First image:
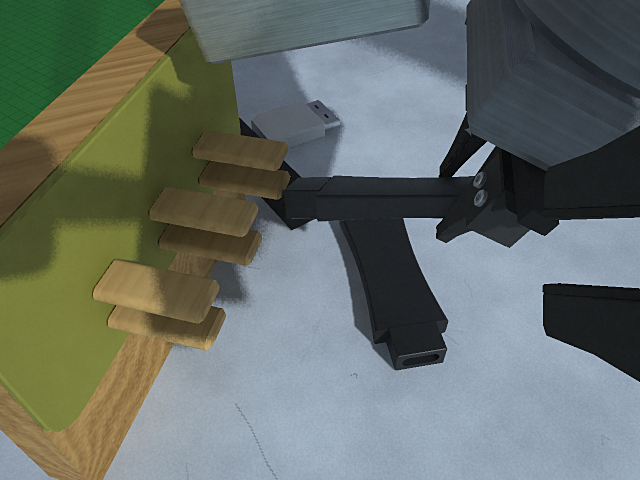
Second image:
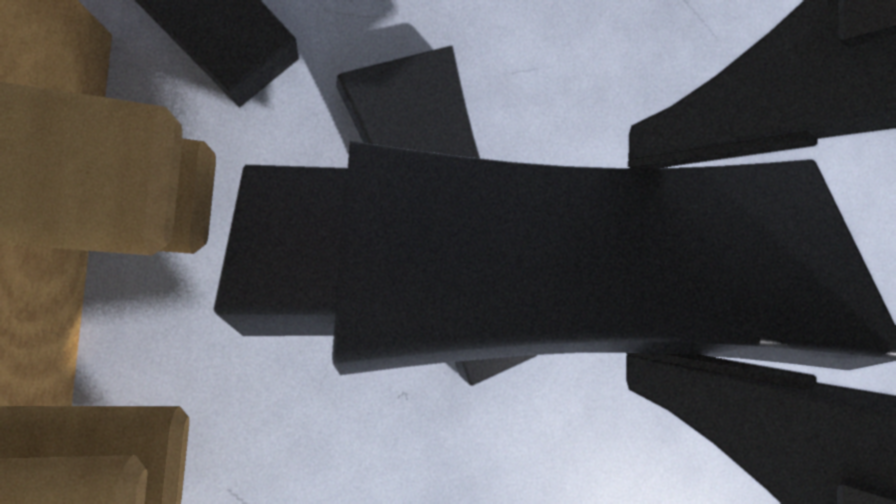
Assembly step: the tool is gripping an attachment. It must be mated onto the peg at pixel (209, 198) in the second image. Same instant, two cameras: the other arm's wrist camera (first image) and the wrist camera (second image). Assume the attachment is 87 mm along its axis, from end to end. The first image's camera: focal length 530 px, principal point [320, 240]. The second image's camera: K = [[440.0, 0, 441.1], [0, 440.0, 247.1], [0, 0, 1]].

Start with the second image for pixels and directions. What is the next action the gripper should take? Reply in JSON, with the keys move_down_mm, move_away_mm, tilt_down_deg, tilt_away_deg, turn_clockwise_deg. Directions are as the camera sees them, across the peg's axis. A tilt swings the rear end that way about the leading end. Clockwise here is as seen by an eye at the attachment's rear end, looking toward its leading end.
{"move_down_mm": -6.5, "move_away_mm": 0.8, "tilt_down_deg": 4, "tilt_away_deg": 9, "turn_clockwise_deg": -25}
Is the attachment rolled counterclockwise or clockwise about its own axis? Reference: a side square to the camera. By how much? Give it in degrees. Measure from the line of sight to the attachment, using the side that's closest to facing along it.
25° clockwise
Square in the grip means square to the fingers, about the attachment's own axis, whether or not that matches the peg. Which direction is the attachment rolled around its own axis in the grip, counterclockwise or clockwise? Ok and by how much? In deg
25° clockwise
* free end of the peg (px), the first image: [285, 185]
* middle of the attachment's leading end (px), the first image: [292, 197]
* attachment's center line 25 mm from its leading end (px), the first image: [354, 197]
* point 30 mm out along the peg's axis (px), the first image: [358, 198]
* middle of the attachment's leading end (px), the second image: [242, 250]
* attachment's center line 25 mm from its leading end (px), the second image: [426, 253]
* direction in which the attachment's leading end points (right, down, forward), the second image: [-1.00, -0.02, -0.09]
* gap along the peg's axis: 5 mm
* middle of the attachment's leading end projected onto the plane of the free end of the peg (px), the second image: [203, 247]
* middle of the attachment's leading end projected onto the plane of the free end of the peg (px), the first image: [280, 195]
